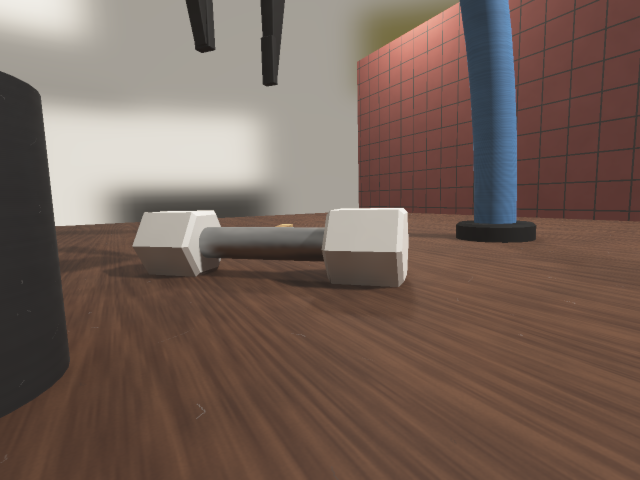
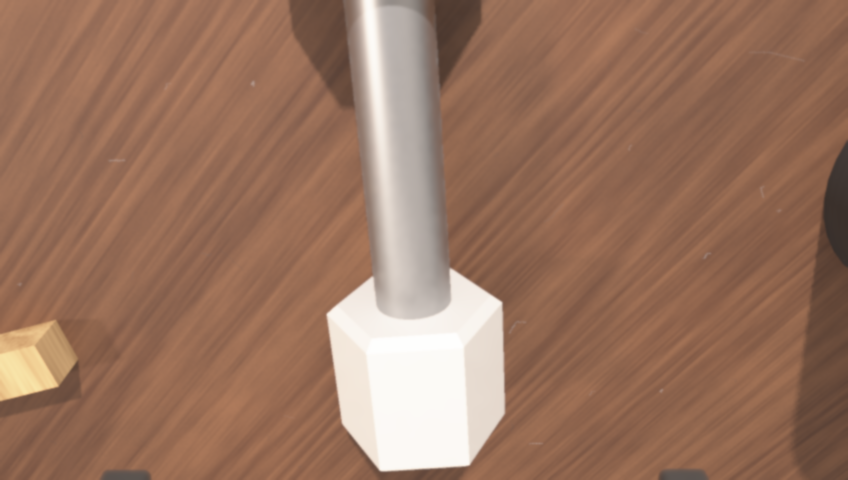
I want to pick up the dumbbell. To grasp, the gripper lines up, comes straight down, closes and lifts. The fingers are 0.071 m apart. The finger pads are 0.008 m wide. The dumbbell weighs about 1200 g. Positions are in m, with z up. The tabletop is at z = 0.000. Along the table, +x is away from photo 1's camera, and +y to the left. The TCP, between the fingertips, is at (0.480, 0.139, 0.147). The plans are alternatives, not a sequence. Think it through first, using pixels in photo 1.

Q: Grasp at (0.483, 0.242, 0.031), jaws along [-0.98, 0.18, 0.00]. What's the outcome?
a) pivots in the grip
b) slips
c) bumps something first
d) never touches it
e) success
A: Open fingertips: (74, 243) and (144, 232)
Their height above the table: 0.031 m
Way in: clear.
Between the pads: nothing. They close 0.009 m to the side of it.
Answer: d

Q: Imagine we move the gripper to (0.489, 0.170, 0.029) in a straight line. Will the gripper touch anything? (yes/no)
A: Path of the gripper's tip: (242, 69) to (212, 236)
Height above the table: 0.147 m to 0.029 m
Nothing is in the way.
Answer: no
